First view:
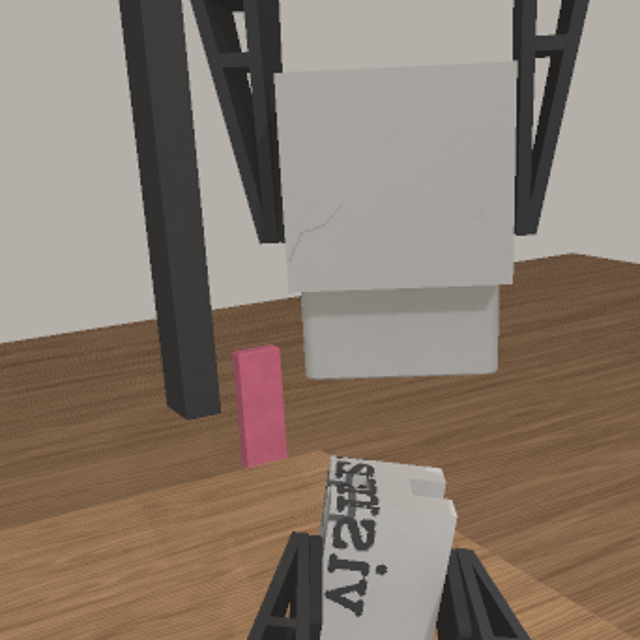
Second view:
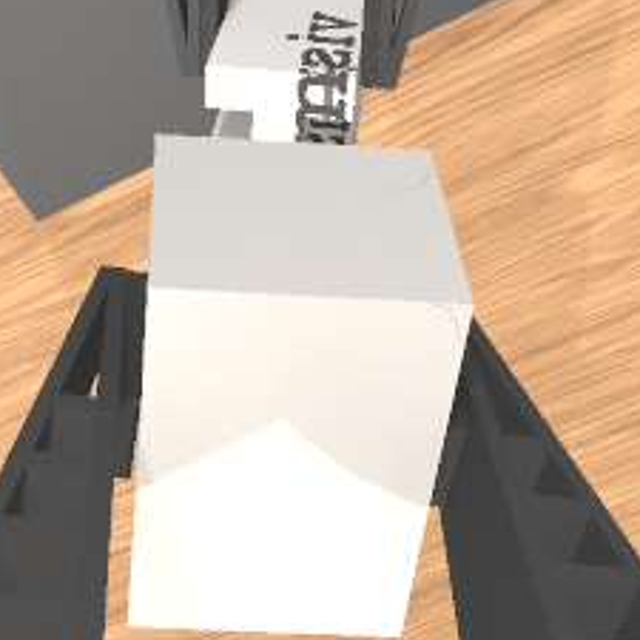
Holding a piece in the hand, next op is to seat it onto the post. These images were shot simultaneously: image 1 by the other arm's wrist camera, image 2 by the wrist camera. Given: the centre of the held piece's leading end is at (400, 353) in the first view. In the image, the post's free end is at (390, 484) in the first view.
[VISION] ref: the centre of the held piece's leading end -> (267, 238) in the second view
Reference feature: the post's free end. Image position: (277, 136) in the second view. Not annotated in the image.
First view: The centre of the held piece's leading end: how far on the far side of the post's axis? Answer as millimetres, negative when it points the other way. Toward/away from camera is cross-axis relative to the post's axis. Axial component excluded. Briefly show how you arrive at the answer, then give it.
The first view: leading end at (400, 353), post at (390, 484)
The second view: leading end at (267, 238), post at (277, 136)
Let g be the gap along the axis, d the offset away from the first view's camera, and s the offset to the right in the first view
s ≈ -1.9 mm
In the first view it looks 21.6 mm out along the axis: 0.93 g + 0.38 d = 21.6
In the second view it looks 13.0 mm out along the axis: 0.51 g + 0.86 d + 0.05 s = 13.0
Solving: g = 22.4 mm, d = 1.9 mm
Answer: 1.9
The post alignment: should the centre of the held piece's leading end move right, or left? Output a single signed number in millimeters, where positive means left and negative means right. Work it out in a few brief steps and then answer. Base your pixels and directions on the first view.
Leading end at (400, 353), post at (390, 484)
Gap along the axis ≈ 22.6 mm
Pushed straight on, it lands at (379, 478)
Its miss has a component of 11.0 px left
Scale that way ≈ 5.75 px/mm
Offset = 11.0 / 5.75 = 1.9 mm
Answer: -1.9
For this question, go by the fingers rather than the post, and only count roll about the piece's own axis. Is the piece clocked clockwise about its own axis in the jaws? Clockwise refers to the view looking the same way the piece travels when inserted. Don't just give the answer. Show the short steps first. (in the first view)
Across its leading end, its midline runs from (312, 356) to (488, 350)
Square in the fingers, that would run from (312, 355) to (489, 352)
So it's rolled about 3° counterclockwise
Answer: no
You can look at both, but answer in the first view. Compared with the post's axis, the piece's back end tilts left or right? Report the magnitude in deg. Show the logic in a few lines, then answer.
Leading end at (400, 353)
30 mm back along its center line: (395, 164)
If it were straight, that would be at (430, 166)
The difference has a component of 35.0 px left
At about 6.47 px/mm, that's 35.0 / 6.47 = 5.4 mm
Its back end leans asin(5.4 / 30) = 10° that way, so its leading end points right
Answer: left, 10°
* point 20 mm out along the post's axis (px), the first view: (408, 373)
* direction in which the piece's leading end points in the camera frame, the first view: [0.04, 0.94, 0.34]
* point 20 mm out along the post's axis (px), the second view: (257, 212)
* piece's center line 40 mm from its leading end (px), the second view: (284, 460)
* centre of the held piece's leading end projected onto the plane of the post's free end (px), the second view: (288, 150)
